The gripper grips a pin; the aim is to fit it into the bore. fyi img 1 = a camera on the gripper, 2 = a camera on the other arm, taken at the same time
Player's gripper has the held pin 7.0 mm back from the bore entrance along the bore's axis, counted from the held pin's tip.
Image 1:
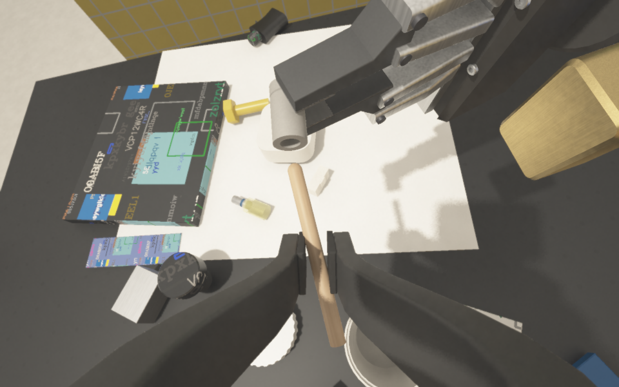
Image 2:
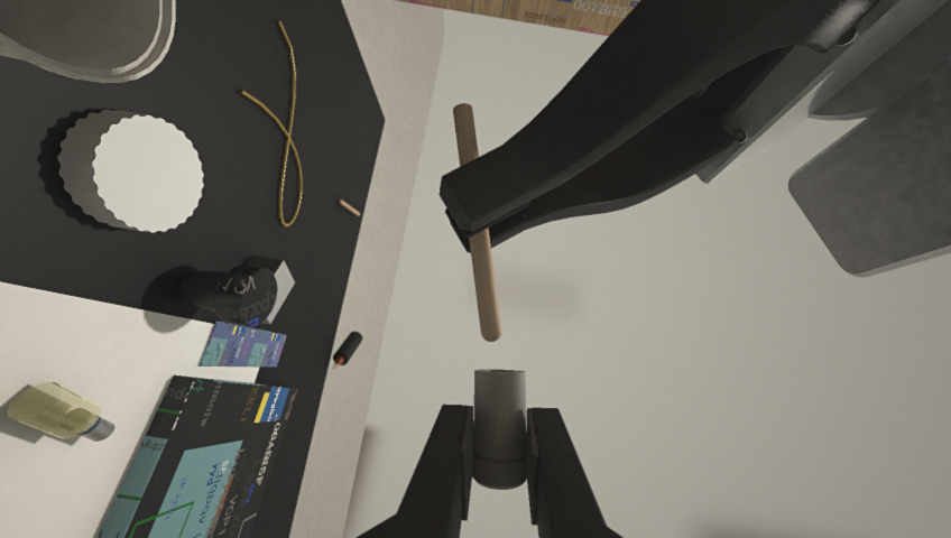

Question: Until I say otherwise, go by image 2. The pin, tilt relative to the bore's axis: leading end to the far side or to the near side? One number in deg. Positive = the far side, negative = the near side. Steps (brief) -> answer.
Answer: Leading end at (492, 341)
50 mm back along its center line: (467, 150)
If it were straight, that would be at (494, 162)
The difference has a component of 15.4 px to the near side
At about 2.05 px/mm, that's 15.4 / 2.05 = 7.5 mm
Its rear end leans asin(7.5 / 50) = 9° that way, so its leading end points to the far side
Answer: 9

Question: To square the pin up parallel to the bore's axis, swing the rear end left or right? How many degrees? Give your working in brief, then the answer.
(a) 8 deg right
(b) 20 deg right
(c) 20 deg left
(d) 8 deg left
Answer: Leading end at (492, 341)
50 mm back along its center line: (467, 150)
If it were straight, that would be at (494, 162)
The difference has a component of 25.2 px left
At about 3.65 px/mm, that's 25.2 / 3.65 = 6.9 mm
Its rear end leans asin(6.9 / 50) = 8° that way, so its leading end points right
Answer: a

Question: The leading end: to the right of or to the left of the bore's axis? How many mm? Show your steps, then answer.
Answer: Leading end at (492, 341), bore at (499, 370)
Gap along the axis ≈ 7.0 mm
Pushed straight in, it lands at (492, 370)
Its miss has a component of 7.6 px left
Scale that way ≈ 4.09 px/mm
Offset = 7.6 / 4.09 = 1.9 mm
Answer: 1.9 mm left
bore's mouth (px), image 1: (290, 143)
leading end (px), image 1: (293, 163)
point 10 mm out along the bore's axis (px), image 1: (292, 169)
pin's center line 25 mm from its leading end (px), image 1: (310, 233)
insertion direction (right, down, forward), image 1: [-0.09, -0.96, 0.28]
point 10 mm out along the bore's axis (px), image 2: (500, 329)
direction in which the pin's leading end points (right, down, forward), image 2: [0.13, 0.99, -0.09]
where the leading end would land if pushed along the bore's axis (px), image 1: (291, 145)

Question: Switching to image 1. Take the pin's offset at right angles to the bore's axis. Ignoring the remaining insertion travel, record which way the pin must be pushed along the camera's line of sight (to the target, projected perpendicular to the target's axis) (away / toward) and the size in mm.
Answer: Toward, 1.8 mm
